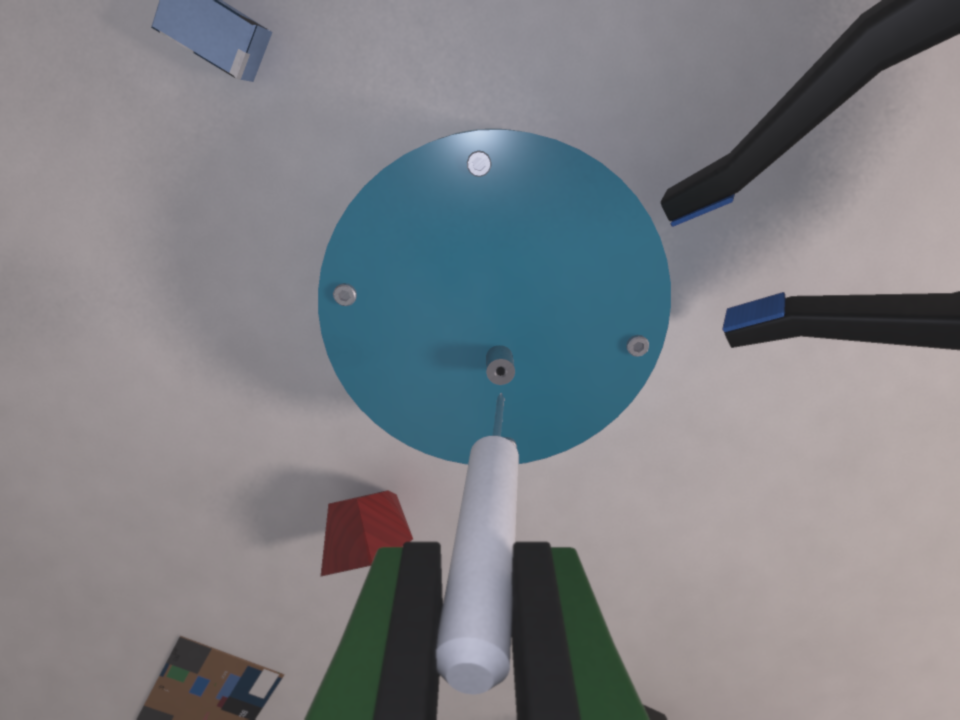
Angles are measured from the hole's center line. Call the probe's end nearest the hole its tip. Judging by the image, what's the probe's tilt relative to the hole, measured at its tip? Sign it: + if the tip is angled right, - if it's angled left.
6°
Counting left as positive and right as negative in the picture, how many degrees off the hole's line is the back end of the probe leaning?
6°
